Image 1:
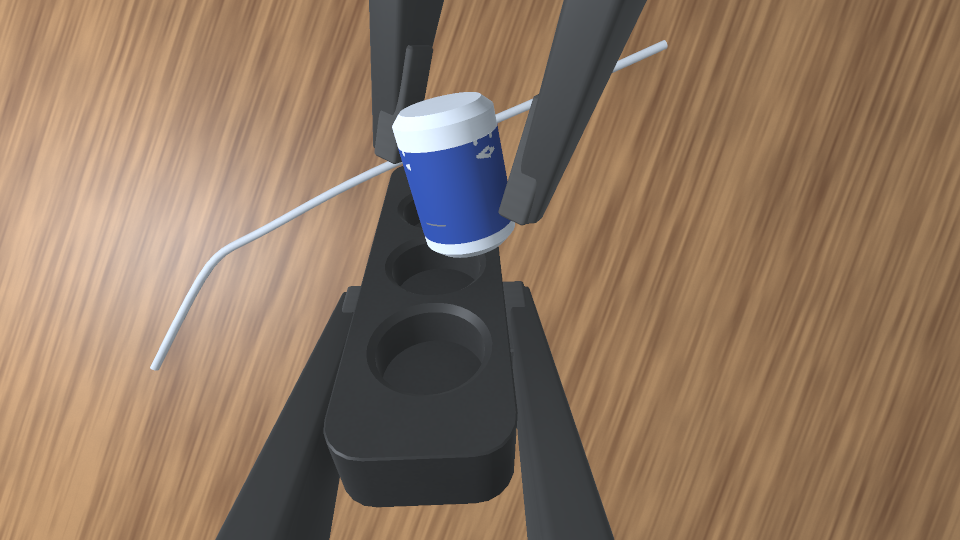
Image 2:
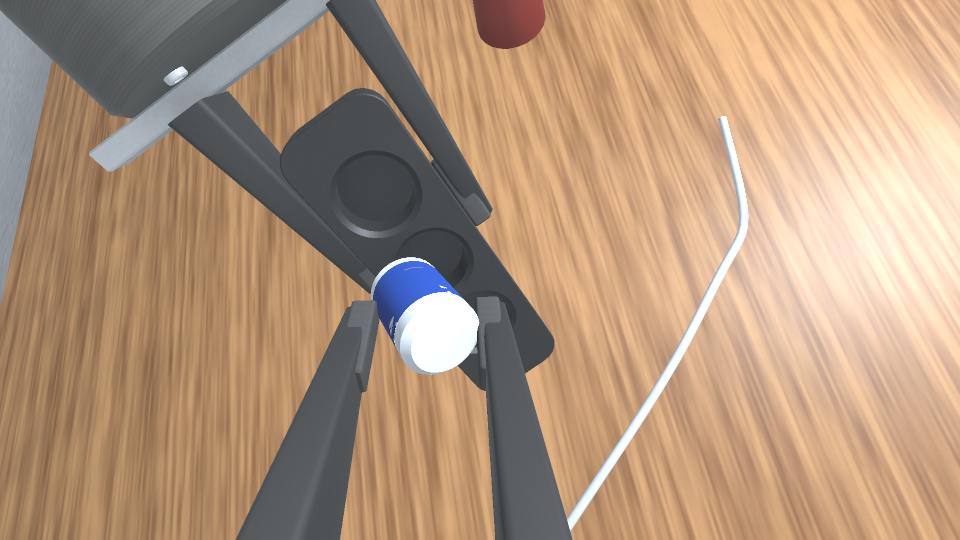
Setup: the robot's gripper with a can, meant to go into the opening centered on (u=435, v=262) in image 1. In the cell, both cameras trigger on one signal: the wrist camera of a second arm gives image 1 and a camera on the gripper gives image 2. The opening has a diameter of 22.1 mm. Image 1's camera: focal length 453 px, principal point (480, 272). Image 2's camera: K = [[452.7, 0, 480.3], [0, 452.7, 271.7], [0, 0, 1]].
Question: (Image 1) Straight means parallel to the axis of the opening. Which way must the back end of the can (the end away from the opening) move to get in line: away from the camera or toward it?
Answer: Toward it

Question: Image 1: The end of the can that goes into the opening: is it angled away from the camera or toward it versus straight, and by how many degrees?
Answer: Toward the camera, 7°

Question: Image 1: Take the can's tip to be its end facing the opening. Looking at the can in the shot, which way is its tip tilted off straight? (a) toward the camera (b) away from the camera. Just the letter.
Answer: a

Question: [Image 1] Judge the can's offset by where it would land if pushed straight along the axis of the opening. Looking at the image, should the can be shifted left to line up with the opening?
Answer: Yes

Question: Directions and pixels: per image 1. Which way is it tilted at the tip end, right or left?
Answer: right

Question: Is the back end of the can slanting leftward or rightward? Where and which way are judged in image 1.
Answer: It slants leftward.

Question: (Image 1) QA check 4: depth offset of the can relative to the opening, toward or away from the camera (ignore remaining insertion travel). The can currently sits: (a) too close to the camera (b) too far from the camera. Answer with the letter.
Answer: a
